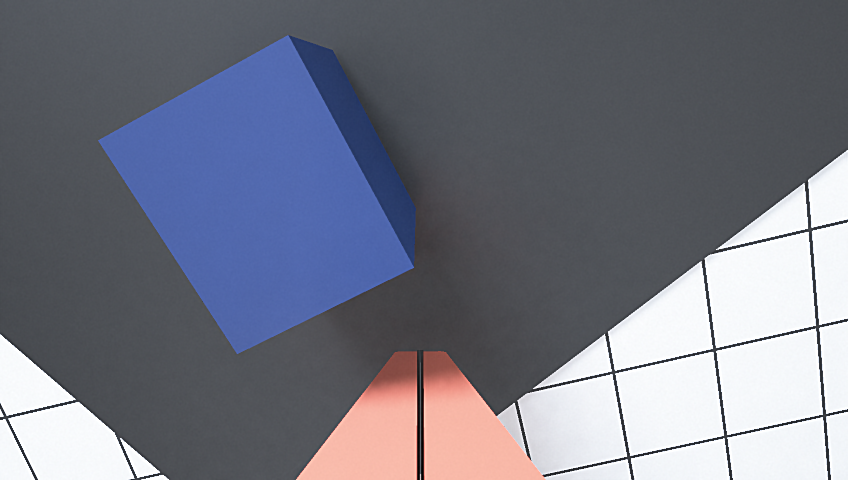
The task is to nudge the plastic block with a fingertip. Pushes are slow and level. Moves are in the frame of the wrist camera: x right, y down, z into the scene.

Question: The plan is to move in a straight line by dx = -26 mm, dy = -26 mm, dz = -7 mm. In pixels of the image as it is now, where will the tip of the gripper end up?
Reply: (311, 255)

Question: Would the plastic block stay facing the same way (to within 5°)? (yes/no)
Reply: no
